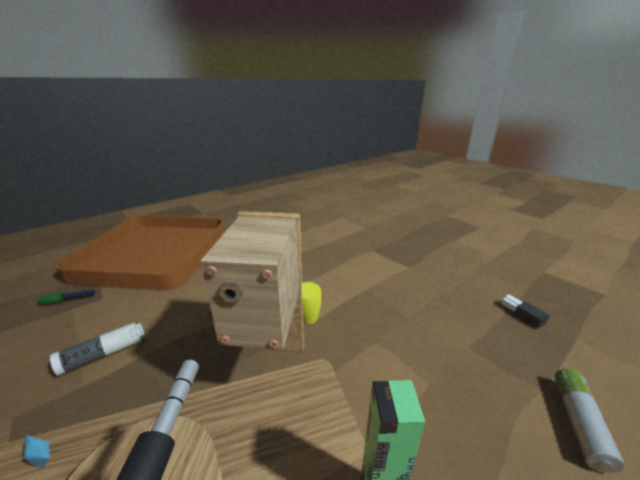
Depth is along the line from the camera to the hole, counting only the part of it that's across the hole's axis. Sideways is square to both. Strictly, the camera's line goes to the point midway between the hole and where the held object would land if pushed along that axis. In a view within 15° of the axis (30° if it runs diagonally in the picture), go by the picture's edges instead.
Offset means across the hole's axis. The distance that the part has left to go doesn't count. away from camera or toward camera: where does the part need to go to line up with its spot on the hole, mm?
away from camera, 2.6 mm

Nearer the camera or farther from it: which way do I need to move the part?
Farther from it.

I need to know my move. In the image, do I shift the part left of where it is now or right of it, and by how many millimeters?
Left of it, 0.9 mm

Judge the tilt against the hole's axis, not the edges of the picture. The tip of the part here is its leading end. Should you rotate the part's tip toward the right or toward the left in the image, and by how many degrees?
Toward the right, 5°

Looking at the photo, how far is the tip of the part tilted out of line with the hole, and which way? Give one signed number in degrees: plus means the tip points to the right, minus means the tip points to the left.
-5°

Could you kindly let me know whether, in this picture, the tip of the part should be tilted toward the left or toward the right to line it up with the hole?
The tip should be tilted toward the right.
